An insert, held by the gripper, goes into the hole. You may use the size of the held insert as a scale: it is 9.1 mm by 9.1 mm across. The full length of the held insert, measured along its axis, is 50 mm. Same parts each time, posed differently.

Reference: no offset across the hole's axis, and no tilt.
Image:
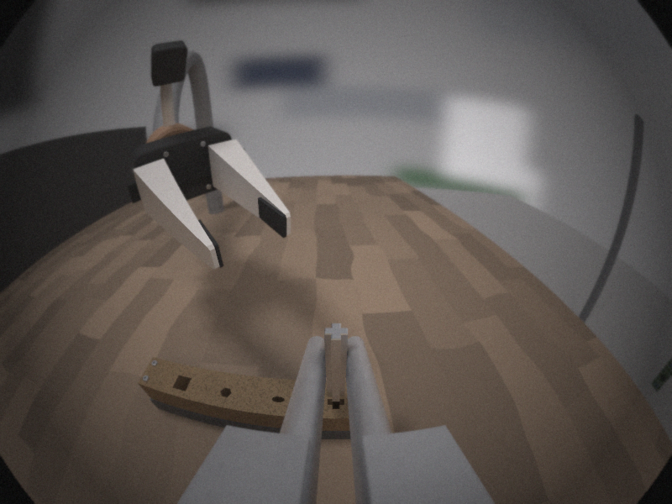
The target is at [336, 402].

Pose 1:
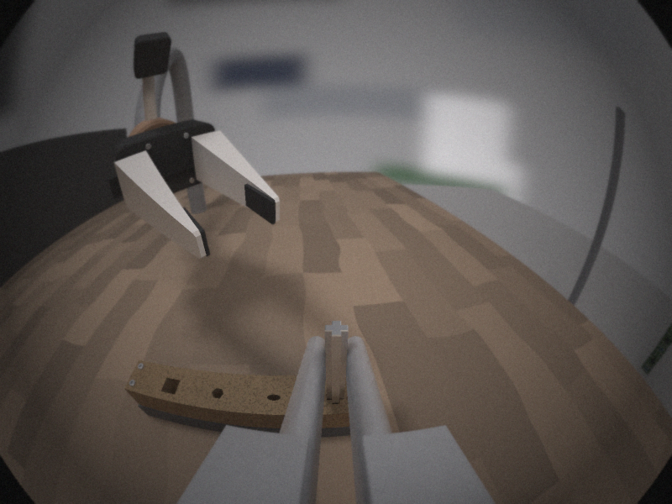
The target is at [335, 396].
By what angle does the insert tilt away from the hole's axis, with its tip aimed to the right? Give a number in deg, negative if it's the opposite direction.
-1

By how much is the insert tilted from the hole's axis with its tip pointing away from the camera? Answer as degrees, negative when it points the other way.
-3

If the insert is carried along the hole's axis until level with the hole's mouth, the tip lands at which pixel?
[335, 396]

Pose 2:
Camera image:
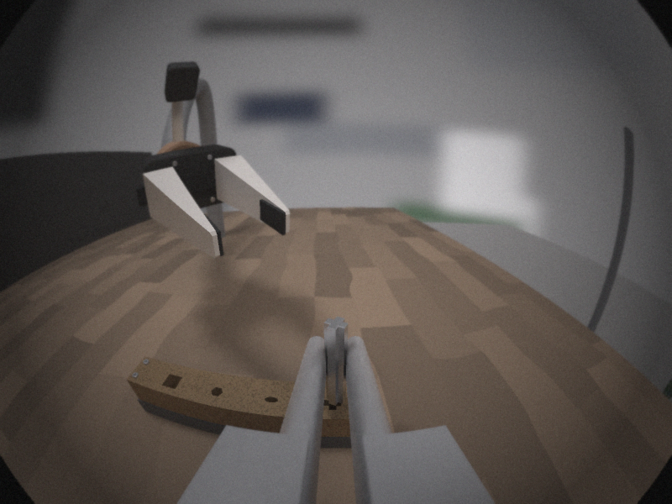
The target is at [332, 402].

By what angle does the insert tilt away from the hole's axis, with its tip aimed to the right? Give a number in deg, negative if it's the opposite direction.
0

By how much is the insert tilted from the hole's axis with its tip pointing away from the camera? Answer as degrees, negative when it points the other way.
0

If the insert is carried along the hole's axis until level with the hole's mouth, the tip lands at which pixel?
[336, 402]

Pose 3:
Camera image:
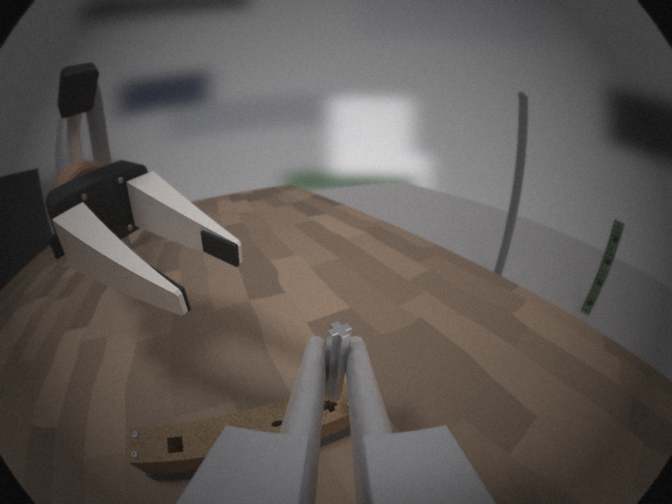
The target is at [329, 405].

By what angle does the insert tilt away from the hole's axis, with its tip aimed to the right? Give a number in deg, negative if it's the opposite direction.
-5

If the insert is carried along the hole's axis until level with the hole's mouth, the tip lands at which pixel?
[333, 410]

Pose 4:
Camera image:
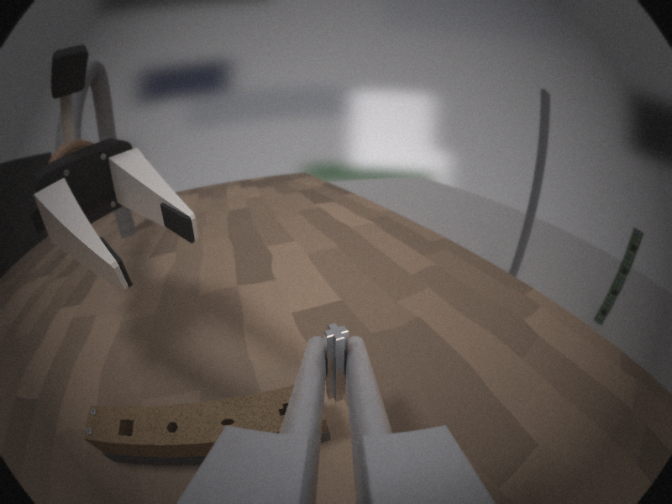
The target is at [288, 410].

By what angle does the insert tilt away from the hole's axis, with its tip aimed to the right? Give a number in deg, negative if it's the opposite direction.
0

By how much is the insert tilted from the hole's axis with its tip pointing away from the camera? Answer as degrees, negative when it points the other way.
0

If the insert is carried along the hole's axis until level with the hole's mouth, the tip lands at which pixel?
[335, 394]

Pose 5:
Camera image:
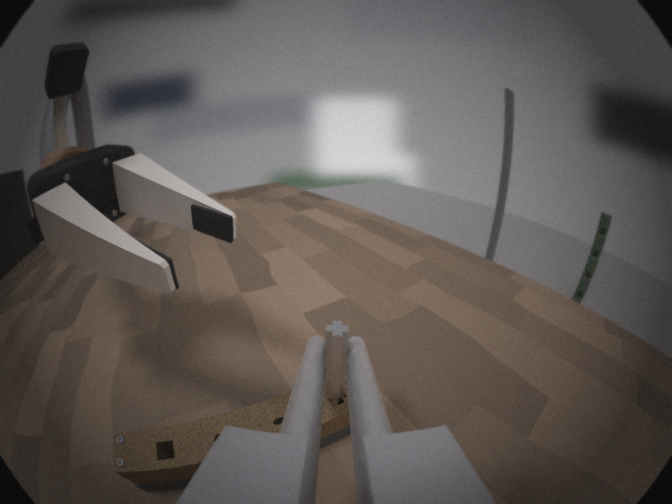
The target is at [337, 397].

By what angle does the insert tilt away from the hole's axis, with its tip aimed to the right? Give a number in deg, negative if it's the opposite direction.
-2

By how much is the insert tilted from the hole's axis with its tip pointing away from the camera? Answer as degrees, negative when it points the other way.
-1

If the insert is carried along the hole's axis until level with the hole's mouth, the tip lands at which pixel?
[334, 397]

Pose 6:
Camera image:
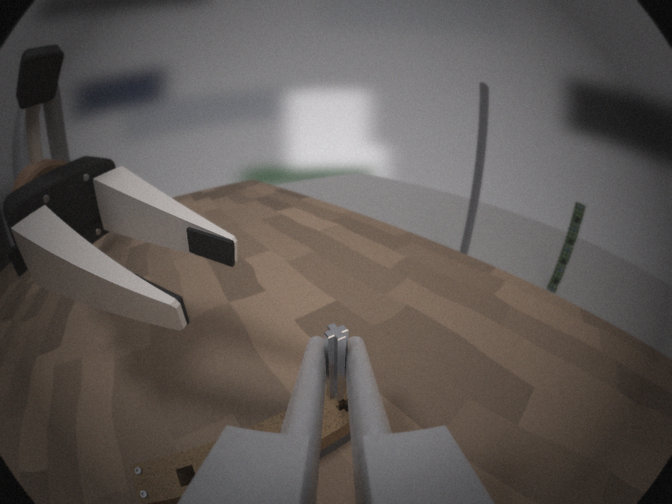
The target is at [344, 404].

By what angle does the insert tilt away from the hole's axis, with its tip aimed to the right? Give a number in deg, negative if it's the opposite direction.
0

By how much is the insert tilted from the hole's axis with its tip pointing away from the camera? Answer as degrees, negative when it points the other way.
0

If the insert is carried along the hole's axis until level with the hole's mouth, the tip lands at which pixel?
[336, 404]

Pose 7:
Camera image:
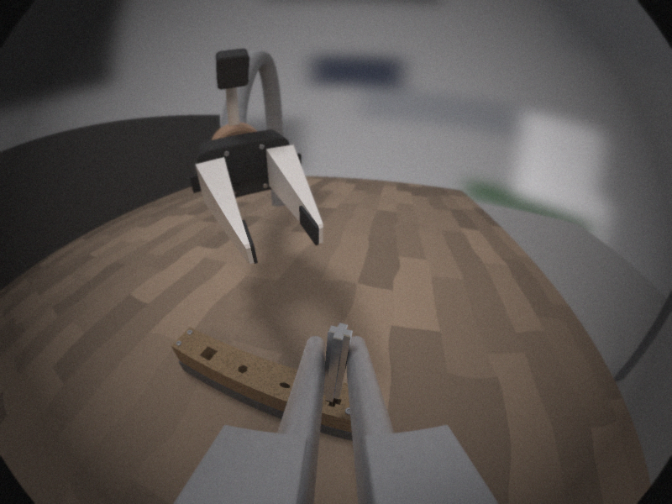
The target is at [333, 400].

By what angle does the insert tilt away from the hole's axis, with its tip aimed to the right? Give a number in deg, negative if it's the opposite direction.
-4

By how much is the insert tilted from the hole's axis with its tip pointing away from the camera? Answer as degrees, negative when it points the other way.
0

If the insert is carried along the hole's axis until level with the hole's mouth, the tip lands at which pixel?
[331, 410]
